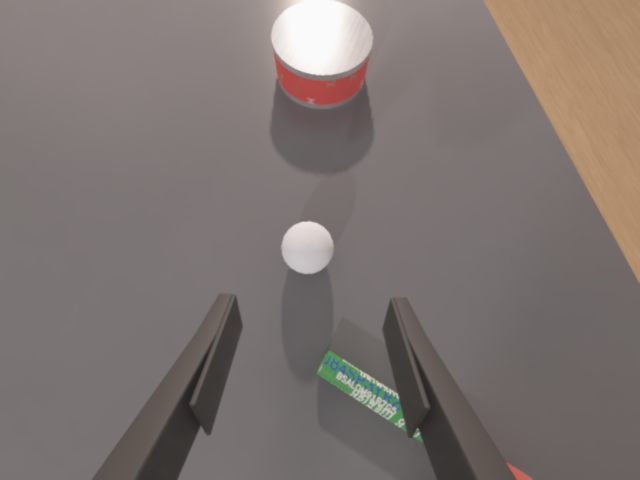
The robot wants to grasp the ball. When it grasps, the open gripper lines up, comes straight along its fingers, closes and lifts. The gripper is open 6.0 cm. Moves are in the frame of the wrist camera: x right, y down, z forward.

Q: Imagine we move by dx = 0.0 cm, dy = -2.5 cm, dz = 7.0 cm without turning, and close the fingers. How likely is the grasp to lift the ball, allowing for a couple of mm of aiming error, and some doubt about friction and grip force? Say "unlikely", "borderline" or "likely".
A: likely

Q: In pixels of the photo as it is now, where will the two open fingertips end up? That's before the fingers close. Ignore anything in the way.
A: [272, 245] and [359, 247]
